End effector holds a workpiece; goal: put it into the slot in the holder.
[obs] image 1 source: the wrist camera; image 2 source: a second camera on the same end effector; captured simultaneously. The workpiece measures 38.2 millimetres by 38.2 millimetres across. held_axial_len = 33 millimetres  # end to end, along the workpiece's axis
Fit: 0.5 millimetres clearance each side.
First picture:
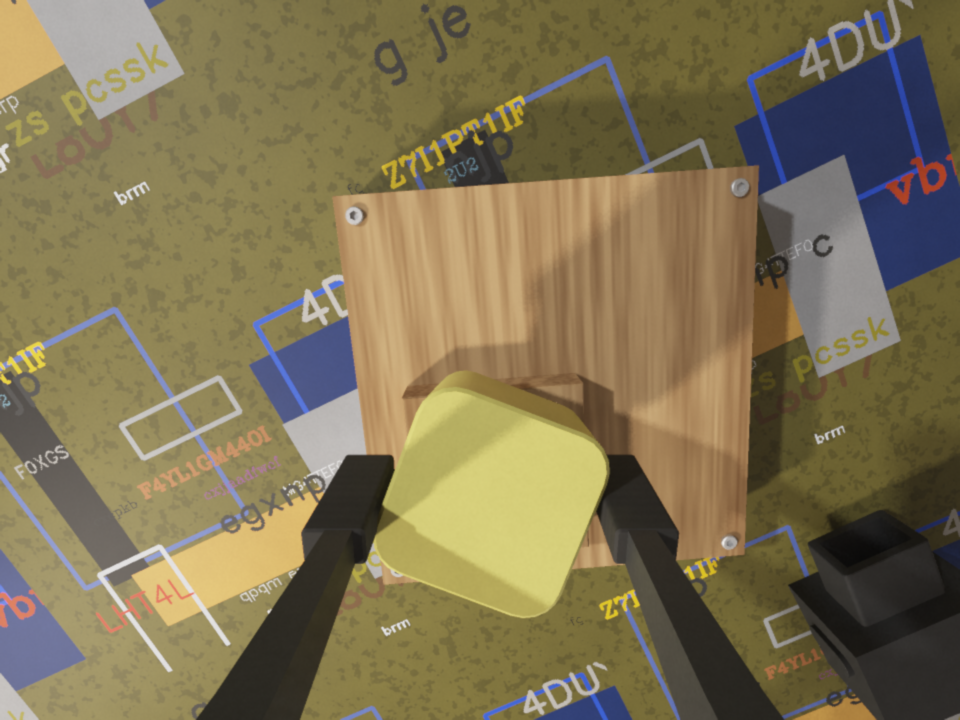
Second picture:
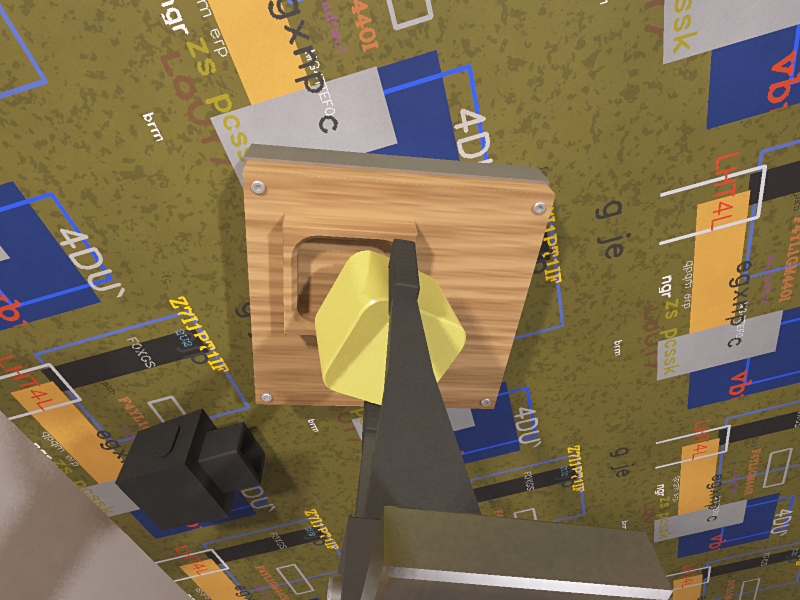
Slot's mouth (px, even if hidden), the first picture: [499, 475]
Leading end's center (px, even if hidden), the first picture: [492, 459]
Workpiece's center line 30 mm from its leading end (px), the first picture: [490, 501]
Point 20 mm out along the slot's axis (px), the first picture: [502, 510]
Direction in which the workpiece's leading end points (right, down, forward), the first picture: [0.02, -0.09, 1.00]
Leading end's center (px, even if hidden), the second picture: [377, 305]
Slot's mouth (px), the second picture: [347, 287]
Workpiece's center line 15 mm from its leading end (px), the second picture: [385, 328]
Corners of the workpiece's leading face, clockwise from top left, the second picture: [357, 245], [443, 283], [394, 357], [310, 327]
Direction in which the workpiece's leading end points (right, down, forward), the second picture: [-0.22, -0.52, 0.83]
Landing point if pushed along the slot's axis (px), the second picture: [375, 285]
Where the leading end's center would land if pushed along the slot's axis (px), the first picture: [490, 439]
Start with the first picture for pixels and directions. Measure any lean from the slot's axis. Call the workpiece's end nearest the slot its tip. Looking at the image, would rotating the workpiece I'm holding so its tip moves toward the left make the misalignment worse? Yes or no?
No
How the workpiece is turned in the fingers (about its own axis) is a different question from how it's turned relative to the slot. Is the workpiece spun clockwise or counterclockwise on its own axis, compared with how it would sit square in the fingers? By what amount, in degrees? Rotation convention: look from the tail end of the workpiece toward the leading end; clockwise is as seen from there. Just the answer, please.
Clockwise, 21 degrees
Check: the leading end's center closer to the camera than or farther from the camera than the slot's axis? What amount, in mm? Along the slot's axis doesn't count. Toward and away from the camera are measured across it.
Closer, 10.9 mm
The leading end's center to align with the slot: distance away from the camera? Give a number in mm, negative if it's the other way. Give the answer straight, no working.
10.9
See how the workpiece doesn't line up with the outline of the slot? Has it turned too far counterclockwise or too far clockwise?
clockwise
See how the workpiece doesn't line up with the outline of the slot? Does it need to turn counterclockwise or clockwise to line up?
counterclockwise
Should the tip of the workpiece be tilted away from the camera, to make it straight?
No
